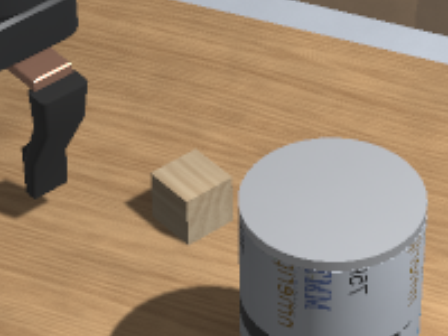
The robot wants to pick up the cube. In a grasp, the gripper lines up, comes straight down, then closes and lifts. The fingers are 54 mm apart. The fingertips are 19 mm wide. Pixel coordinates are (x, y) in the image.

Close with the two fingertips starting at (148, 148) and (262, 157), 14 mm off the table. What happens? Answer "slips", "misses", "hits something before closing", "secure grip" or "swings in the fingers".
misses
